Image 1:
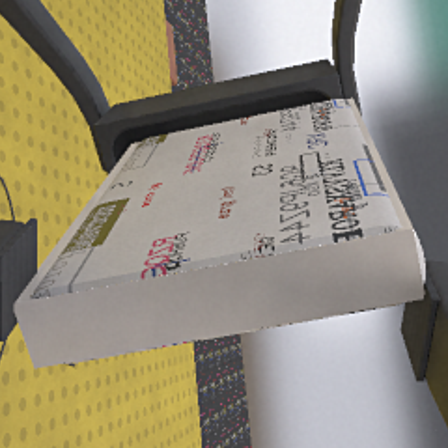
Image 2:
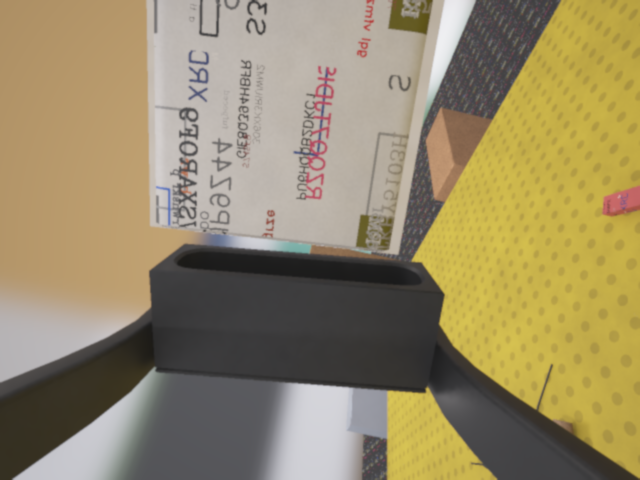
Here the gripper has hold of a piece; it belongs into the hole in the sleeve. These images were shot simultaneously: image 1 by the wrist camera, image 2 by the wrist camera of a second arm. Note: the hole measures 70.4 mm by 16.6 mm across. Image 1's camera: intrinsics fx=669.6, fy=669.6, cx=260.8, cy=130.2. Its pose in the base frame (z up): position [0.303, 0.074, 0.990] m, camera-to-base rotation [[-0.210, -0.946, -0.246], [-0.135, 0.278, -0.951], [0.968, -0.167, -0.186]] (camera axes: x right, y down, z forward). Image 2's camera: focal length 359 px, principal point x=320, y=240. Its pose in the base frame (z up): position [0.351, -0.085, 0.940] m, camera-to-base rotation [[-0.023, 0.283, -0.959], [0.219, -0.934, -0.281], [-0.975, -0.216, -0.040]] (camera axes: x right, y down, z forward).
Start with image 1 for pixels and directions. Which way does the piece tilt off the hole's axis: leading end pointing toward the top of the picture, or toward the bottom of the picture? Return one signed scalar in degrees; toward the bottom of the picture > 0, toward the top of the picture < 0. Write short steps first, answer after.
Leading end at x=247, y=140
50 mm back along its center line: x=236, y=202
If it were straight, that would be at x=244, y=199
The difference has a component of 3.7 px toward the bottom of the picture
At about 4.14 px/mm, that's 3.7 / 4.14 = 0.9 mm
Its tail end leans asin(0.9 / 50) = 1° that way, so its leading end points toward the top of the picture
Final answer: -1
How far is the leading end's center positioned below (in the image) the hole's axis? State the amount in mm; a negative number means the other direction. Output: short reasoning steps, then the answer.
Leading end at x=247, y=140, hole at x=223, y=136
Gap along the axis ≈ 8.6 mm
Pushed straight in, it lands at x=247, y=133
Its miss has a component of 2.7 px toward the top of the picture
Scale that way ≈ 3.09 px/mm
Offset = 2.7 / 3.09 = 0.9 mm
Final answer: -0.9
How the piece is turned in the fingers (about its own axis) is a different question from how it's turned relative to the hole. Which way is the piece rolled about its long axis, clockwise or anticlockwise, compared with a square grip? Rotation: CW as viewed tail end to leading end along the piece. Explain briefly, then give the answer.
Across its leading end, its midline runs from x=139, y=162 to x=358, y=118
Square in the fingers, that would run from x=135, y=130 to x=359, y=151
So it's rolled about 18° anticlockwise
Final answer: Anticlockwise
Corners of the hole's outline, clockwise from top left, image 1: x=107, y=134, x=328, y=87, x=338, y=138, x=121, y=183
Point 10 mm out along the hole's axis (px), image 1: x=221, y=144
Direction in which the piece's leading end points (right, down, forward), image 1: [0.03, -0.27, 0.96]
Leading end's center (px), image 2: x=276, y=234
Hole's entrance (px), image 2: x=300, y=265
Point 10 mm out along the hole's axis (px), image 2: x=302, y=232
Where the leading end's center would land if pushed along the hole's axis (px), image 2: x=274, y=262
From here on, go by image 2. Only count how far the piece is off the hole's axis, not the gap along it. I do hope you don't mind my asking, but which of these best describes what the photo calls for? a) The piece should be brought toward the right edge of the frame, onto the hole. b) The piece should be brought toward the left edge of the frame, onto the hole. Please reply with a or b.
a
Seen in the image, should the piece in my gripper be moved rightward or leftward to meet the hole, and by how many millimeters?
Rightward, 7.5 mm
